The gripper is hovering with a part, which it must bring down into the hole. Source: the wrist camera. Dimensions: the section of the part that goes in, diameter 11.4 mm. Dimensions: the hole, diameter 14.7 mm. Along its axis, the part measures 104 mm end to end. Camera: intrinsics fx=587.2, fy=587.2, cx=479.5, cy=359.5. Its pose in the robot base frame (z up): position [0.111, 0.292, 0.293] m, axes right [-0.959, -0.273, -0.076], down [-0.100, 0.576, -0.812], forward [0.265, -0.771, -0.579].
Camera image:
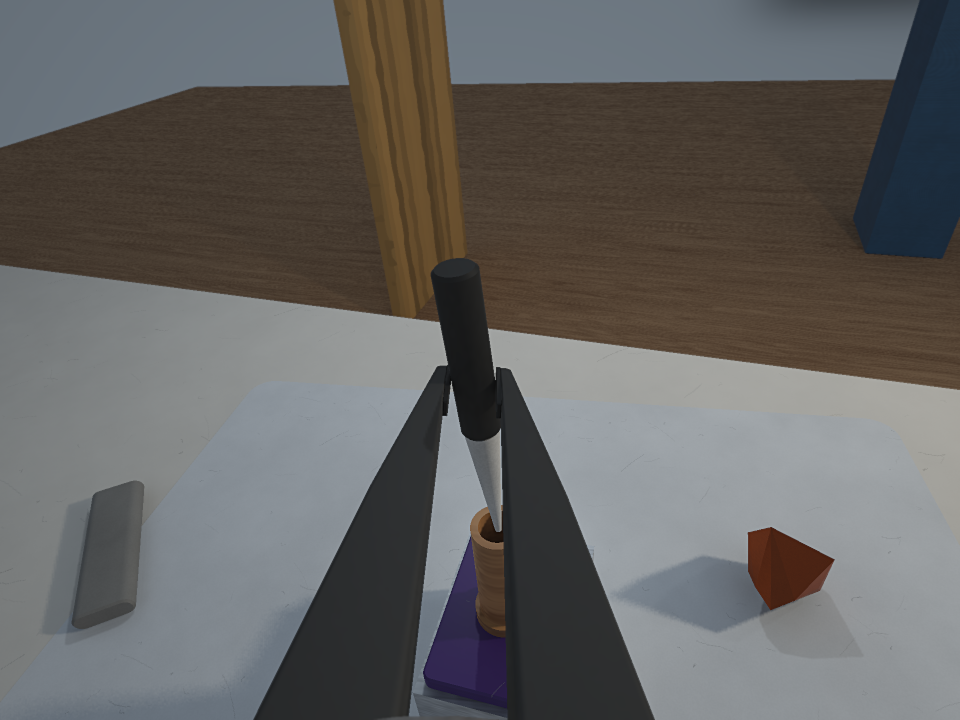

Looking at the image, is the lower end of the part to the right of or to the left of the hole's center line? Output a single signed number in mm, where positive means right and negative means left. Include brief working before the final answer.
Bottom at (498, 529), hole at (497, 526)
Gap along the axis ≈ 5.7 mm
Pushed straight in, it lands at (499, 539)
Its miss has a component of 0.6 px right
Scale that way ≈ 2.73 px/mm
Offset = 0.6 / 2.73 = 0.2 mm
So: 0.2
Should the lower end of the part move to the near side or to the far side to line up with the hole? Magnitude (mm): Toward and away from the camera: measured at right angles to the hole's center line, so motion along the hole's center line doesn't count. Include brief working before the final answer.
Bottom at (498, 529), hole at (497, 526)
Gap along the axis ≈ 5.7 mm
Pushed straight in, it lands at (499, 539)
Its miss has a component of 13.4 px to the near side
Scale that way ≈ 2.24 px/mm
Offset = 13.4 / 2.24 = 6.0 mm
So: 6.0 mm to the far side
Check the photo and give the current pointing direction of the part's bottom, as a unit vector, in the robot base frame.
[-0.05, -0.01, -1.00]
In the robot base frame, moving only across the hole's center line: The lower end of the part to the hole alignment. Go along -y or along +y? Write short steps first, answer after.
Move right ≈ -0.2 mm, along [-0.95, -0.32, 0.00]
Move to the far side ≈ 6.0 mm, along [0.32, -0.95, 0.00]
y: -0.2 × -0.32 + 6.0 × -0.95 = -5.6 mm
So: -y
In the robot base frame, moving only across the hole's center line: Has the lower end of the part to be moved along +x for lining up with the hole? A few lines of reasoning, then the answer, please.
Move right ≈ -0.2 mm, along [-0.95, -0.32, 0.00]
Move to the far side ≈ 6.0 mm, along [0.32, -0.95, 0.00]
x: -0.2 × -0.95 + 6.0 × 0.32 = 2.1 mm
So: yes
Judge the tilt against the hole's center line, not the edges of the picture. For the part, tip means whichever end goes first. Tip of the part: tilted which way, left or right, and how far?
3° to the right
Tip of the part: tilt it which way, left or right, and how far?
3° to the left
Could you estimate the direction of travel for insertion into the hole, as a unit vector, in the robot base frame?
[0.00, 0.00, -1.00]
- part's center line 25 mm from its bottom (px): (490, 481)
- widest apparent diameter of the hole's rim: 40 px
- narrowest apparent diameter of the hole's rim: 32 px
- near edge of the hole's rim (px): (499, 542)
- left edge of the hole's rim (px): (477, 528)
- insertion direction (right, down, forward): [0.08, 0.81, 0.58]
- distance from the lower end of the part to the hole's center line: 6.0 mm
